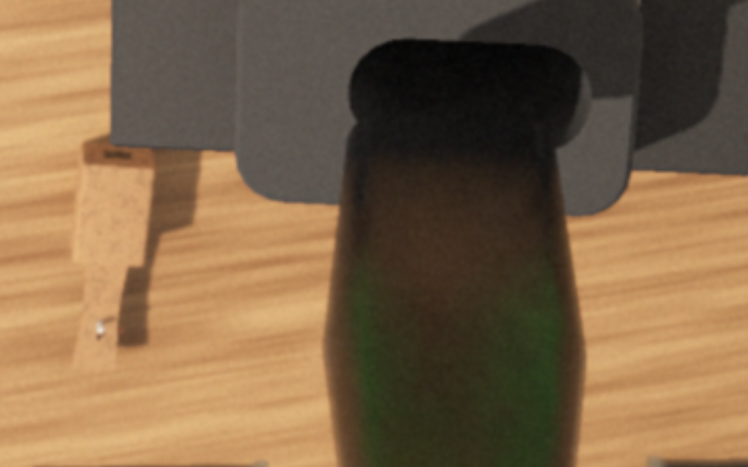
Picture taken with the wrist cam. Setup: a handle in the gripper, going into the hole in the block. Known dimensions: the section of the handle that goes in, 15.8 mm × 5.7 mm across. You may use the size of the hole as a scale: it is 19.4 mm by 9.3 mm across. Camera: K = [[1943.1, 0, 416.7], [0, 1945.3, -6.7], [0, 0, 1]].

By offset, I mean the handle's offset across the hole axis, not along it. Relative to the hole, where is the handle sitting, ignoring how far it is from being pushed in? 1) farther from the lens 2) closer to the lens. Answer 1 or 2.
1
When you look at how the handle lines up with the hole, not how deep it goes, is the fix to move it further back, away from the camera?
No
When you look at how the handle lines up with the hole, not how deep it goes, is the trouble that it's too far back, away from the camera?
Yes
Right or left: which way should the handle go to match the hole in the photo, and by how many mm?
Right, 1.6 mm
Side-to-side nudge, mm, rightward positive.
1.6 mm
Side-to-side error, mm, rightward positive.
-1.6 mm
